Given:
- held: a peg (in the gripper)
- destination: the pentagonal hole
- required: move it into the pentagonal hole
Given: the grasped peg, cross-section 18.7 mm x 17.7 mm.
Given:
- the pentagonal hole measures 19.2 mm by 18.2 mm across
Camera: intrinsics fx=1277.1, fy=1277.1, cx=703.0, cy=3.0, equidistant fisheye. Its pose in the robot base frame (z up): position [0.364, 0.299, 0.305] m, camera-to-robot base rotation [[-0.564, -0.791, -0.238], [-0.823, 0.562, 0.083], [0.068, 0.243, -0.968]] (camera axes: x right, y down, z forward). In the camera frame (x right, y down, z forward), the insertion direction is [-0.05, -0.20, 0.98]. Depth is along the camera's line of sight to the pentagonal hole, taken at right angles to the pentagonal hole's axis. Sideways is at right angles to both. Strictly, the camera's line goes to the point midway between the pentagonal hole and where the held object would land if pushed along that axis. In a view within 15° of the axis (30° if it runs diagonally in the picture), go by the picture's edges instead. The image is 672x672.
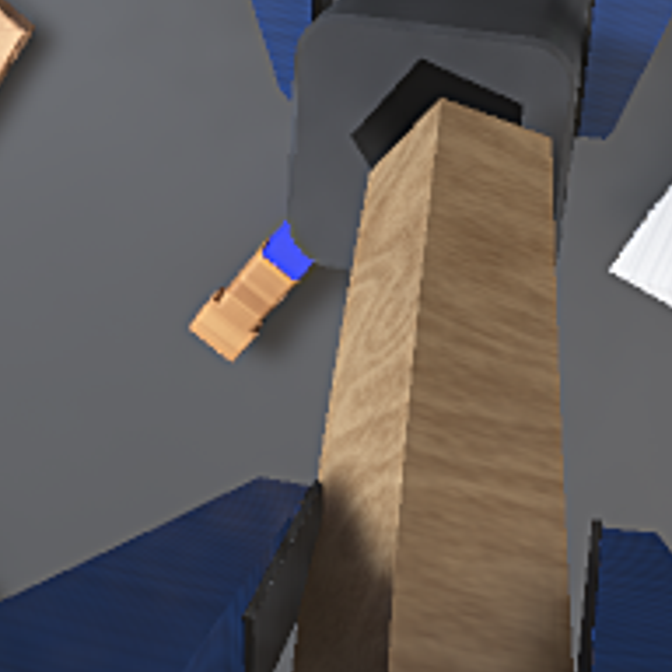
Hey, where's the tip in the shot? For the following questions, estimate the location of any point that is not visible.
[467, 180]
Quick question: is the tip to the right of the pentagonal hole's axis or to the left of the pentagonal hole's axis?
Right
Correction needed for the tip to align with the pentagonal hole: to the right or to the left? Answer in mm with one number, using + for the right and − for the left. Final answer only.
-3.7
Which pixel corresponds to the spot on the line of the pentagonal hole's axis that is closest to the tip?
[430, 175]
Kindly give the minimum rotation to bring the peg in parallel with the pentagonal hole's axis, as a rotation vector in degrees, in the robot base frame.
[5, 14, 0]
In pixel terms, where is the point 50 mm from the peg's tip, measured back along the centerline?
[445, 582]
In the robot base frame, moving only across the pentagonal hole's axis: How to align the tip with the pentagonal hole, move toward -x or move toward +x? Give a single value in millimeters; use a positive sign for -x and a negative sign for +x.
-2.6
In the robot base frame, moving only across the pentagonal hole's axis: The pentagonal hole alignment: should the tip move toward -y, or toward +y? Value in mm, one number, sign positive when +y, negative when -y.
2.8
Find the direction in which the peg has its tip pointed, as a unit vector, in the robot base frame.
[0.20, -0.08, -0.98]
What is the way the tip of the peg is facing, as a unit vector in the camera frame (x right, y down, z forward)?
[-0.12, -0.44, 0.89]
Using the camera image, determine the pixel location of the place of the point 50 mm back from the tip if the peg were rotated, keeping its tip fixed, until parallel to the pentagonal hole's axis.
[375, 441]
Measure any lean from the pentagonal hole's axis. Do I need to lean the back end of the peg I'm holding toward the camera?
Yes.
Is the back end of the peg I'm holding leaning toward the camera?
No.
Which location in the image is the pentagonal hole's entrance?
[442, 148]
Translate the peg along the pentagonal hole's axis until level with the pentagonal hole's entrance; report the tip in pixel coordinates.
[477, 152]
